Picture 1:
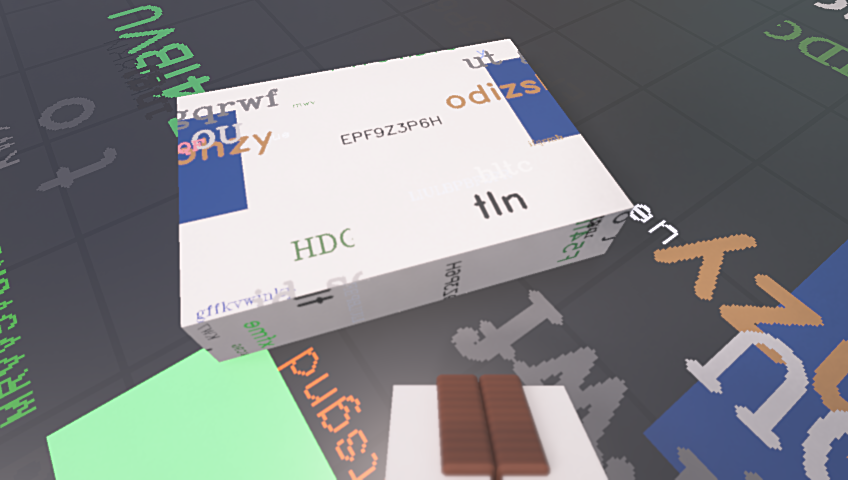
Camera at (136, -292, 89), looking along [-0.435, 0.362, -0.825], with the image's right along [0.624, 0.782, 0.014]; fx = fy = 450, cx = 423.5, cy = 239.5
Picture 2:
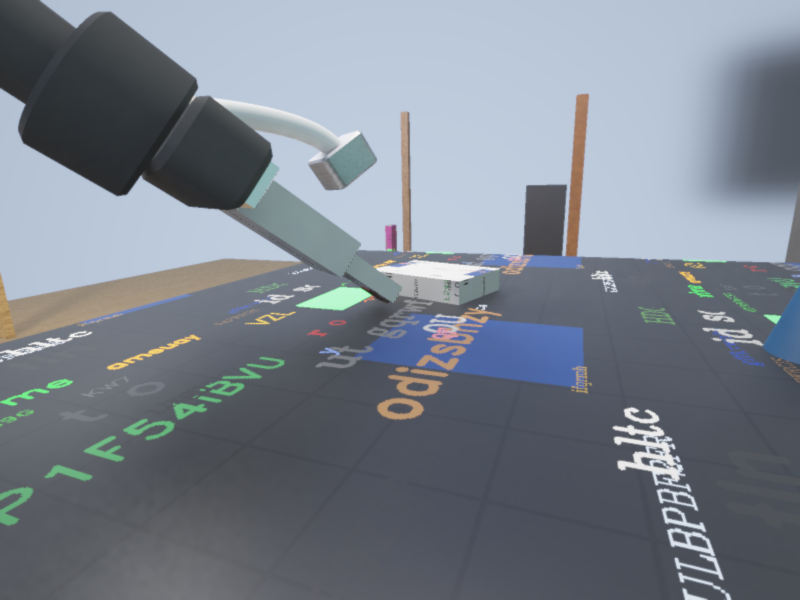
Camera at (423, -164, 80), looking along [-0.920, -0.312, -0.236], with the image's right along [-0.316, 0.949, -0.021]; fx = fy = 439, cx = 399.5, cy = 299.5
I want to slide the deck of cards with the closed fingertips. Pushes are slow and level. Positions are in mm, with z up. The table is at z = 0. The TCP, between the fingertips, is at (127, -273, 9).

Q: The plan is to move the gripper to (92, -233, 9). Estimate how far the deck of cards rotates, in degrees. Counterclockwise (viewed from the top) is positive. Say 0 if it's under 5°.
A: 23
